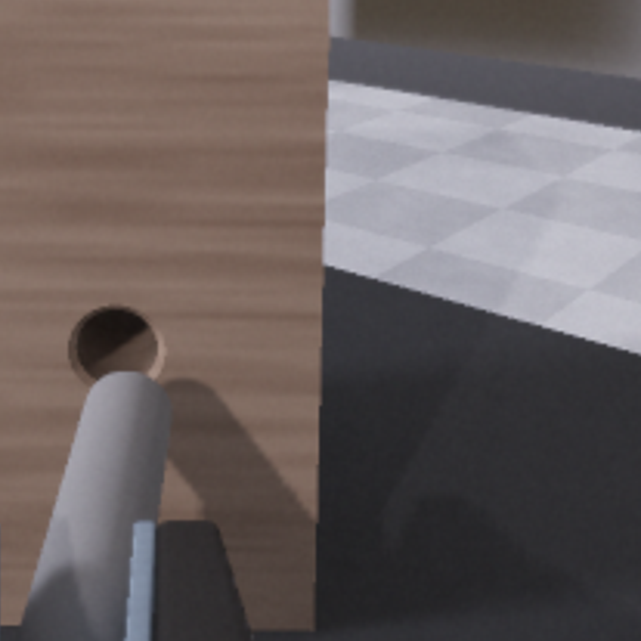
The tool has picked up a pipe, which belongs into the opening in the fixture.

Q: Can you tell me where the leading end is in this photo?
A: [128, 411]

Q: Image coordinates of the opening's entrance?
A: [116, 351]

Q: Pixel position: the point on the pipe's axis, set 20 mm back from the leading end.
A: [108, 505]

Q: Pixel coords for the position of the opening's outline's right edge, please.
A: [157, 357]

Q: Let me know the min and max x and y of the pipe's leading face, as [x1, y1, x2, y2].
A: [85, 371, 171, 452]

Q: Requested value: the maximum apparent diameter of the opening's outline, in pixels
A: 82 px

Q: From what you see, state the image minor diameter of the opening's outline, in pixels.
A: 76 px

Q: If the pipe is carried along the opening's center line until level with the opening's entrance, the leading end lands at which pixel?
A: [135, 357]

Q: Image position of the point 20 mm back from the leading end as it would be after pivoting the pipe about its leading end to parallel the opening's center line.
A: [116, 505]

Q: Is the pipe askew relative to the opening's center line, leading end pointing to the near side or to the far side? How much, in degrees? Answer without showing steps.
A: near side, 0.5°

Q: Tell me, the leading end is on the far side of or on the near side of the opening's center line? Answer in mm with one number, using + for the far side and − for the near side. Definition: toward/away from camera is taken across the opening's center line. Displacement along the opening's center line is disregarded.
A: 0.5
